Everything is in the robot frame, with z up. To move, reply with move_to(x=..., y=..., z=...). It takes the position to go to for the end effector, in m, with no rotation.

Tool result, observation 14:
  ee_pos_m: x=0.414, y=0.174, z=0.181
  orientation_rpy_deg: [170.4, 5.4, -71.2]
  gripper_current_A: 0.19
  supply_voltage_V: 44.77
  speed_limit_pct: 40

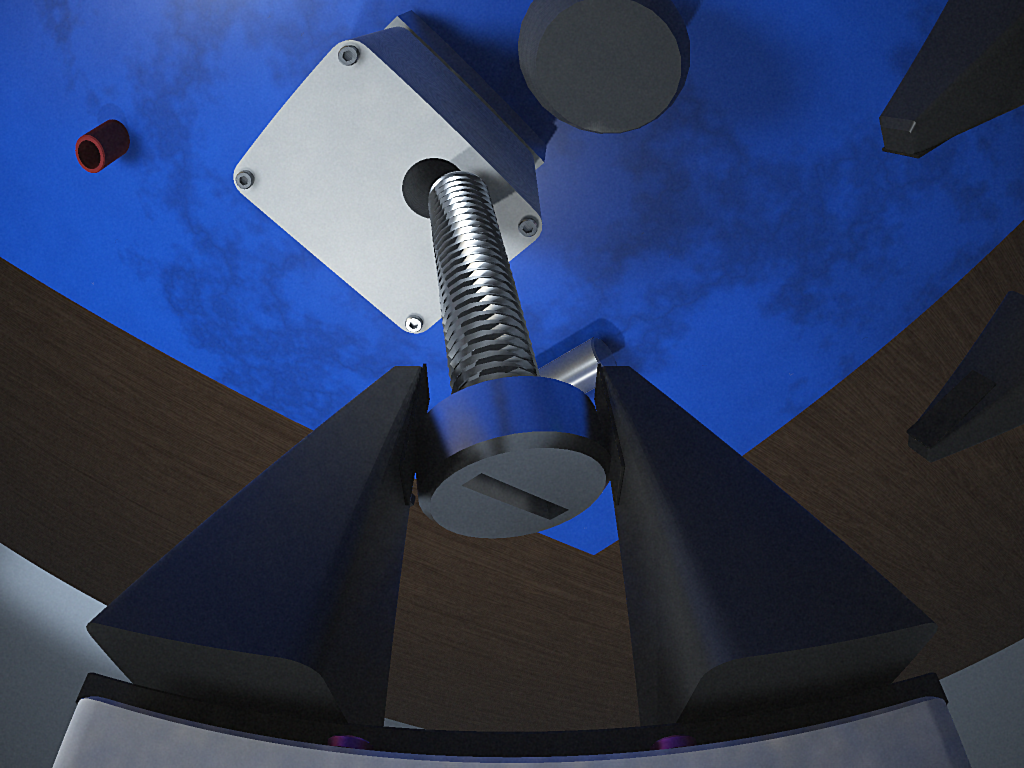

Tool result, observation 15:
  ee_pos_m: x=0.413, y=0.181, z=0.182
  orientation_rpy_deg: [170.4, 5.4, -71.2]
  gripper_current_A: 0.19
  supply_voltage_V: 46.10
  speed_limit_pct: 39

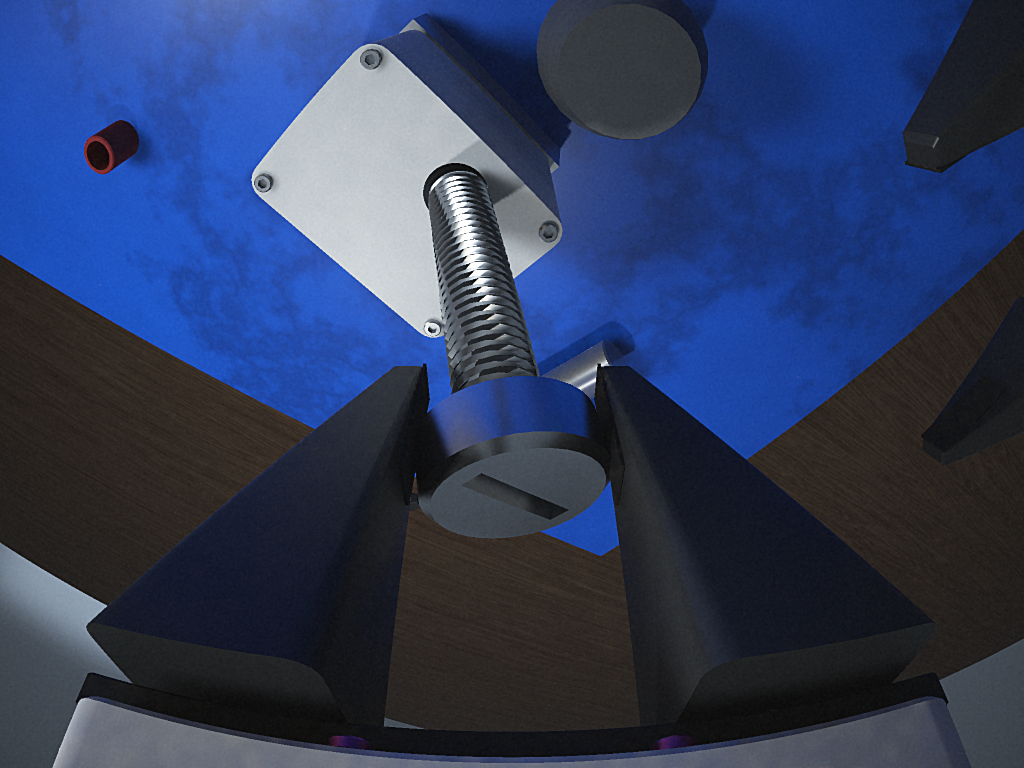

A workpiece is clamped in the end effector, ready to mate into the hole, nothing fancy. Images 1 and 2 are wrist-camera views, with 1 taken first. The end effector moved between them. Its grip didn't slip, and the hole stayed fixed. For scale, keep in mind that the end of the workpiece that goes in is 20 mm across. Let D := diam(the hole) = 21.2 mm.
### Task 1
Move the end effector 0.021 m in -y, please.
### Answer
move_to(x=0.413, y=0.160, z=0.182)
